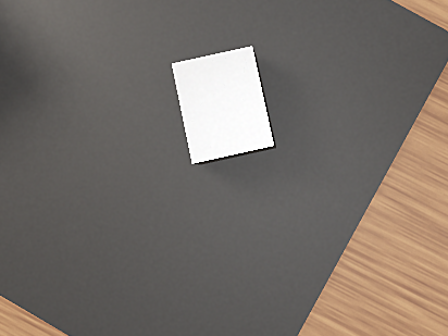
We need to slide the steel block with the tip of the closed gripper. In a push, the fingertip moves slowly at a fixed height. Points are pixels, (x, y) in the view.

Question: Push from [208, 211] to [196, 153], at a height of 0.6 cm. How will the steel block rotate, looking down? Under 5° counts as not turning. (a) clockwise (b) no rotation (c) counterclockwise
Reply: a

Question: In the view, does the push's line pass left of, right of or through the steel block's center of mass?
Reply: Left of it

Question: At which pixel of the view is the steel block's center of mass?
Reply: [225, 107]

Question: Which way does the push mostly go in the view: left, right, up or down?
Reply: up
